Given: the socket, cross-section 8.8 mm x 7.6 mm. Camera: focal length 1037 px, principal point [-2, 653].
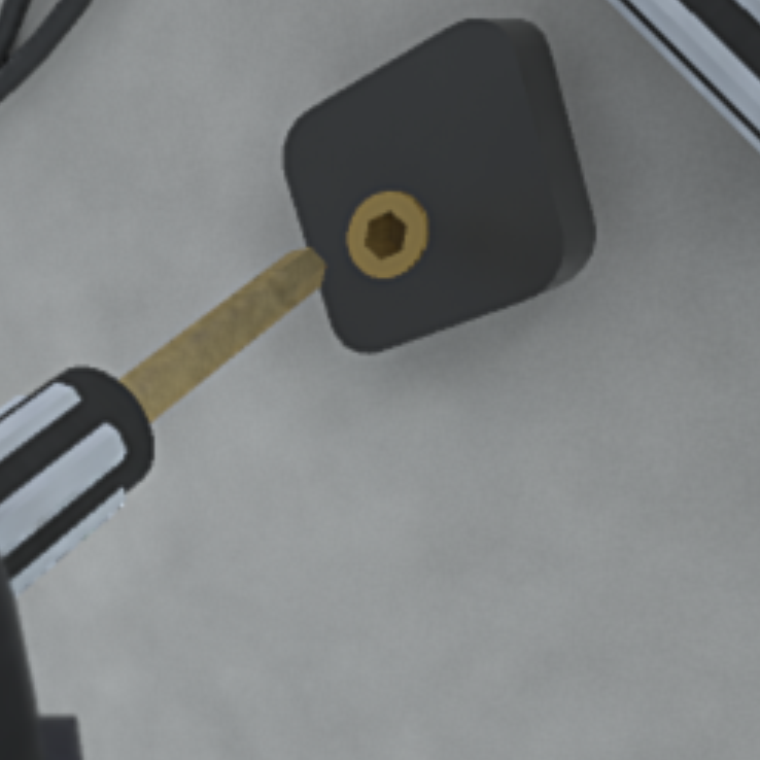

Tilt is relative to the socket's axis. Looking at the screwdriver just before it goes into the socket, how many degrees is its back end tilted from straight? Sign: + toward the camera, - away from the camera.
-3°
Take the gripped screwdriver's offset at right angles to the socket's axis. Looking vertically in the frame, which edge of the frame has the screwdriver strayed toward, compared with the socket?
The bottom edge
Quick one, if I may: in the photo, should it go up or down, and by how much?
Up, 1.6 mm
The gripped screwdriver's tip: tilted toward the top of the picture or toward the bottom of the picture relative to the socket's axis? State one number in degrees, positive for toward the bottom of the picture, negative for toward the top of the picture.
-13
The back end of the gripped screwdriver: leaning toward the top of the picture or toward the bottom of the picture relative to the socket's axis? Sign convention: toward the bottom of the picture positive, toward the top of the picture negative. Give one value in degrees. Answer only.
13
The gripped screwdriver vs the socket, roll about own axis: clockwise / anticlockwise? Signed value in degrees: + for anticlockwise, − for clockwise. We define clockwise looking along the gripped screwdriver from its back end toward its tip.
-11
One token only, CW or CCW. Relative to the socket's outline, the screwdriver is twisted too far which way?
CW
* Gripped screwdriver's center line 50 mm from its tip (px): [133, 402]
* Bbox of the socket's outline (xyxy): [364, 211, 406, 259]
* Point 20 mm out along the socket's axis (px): [330, 251]
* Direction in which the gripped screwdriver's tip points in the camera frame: [0.65, -0.57, 0.50]
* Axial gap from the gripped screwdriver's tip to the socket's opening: 29.2 mm
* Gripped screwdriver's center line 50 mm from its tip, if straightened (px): [120, 322]
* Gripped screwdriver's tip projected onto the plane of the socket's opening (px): [388, 244]
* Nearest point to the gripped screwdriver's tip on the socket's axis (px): [303, 258]
